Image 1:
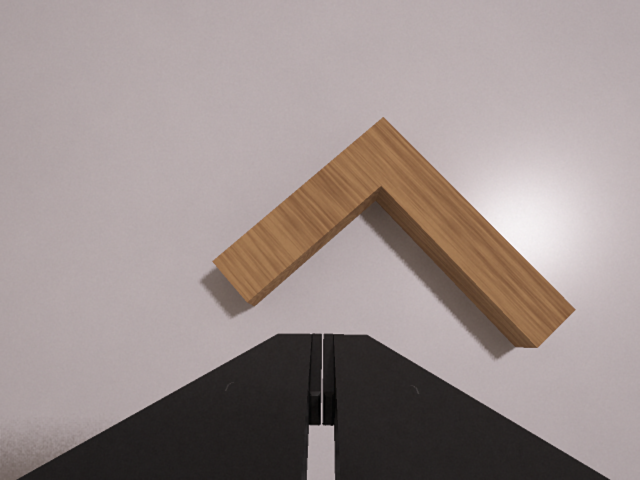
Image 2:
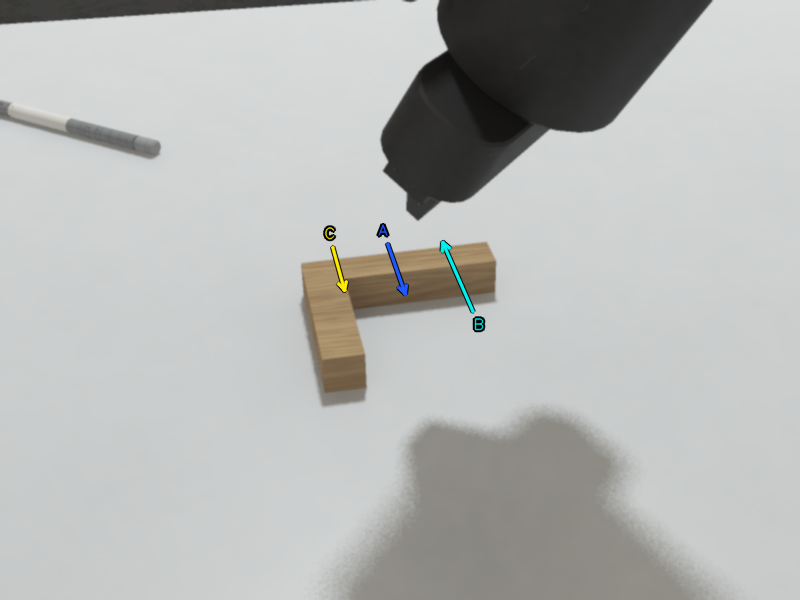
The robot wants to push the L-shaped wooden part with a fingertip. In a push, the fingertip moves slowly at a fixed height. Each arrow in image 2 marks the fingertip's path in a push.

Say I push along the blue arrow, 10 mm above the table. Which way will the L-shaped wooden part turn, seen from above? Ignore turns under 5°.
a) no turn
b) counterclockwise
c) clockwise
c
